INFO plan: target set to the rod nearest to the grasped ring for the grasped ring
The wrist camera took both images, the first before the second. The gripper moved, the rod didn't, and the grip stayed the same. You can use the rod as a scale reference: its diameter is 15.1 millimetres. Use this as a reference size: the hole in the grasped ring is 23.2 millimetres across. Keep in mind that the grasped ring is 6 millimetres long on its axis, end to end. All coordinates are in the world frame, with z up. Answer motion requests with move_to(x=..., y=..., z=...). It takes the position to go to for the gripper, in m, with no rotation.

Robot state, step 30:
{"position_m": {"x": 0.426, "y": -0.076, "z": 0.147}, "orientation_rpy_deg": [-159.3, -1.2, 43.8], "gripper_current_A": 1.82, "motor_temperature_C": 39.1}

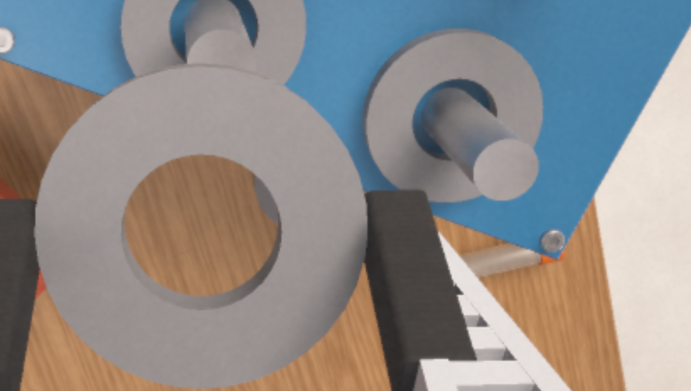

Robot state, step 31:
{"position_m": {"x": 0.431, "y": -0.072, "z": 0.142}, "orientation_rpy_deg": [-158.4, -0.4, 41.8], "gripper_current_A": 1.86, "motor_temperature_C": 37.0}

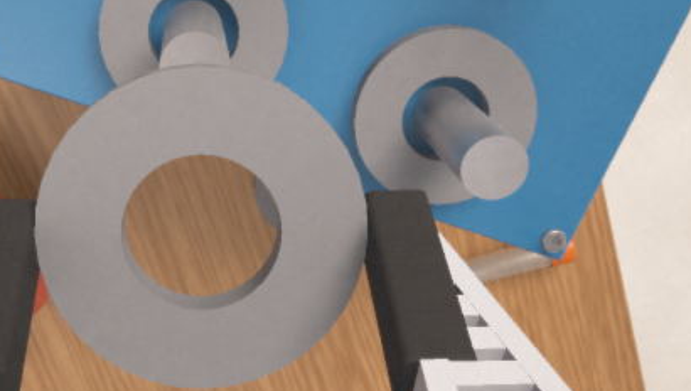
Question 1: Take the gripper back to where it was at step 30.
move_to(x=0.426, y=-0.076, z=0.147)
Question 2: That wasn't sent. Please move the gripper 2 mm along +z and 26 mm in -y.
move_to(x=0.431, y=-0.098, z=0.144)
